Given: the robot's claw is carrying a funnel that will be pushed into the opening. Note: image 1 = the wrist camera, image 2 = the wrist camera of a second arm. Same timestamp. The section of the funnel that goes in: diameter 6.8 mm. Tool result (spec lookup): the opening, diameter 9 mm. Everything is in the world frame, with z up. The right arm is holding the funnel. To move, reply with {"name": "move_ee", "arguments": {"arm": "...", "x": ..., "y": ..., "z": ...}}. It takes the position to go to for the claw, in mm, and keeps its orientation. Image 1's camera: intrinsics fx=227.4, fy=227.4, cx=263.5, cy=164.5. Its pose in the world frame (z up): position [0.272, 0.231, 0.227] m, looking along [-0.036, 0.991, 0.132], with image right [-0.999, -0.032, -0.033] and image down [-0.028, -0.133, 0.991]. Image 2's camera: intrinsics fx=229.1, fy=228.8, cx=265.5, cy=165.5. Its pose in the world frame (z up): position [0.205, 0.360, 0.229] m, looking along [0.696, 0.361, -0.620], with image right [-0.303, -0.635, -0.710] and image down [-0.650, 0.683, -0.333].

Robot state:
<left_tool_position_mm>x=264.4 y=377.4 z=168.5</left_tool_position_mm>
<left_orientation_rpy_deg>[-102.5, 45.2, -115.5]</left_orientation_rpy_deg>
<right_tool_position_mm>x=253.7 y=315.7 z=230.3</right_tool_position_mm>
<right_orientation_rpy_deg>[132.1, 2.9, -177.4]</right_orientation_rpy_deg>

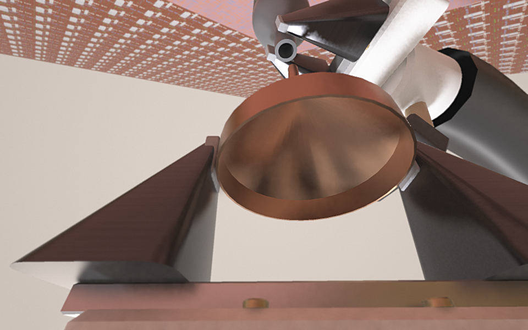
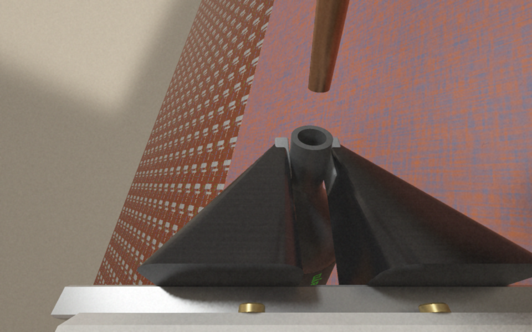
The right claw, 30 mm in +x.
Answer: {"name": "move_ee", "arguments": {"arm": "right", "x": 283.7, "y": 315.7, "z": 230.3}}

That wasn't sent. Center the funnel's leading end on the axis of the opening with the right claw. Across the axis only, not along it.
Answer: {"name": "move_ee", "arguments": {"arm": "right", "x": 256.4, "y": 314.4, "z": 228.8}}
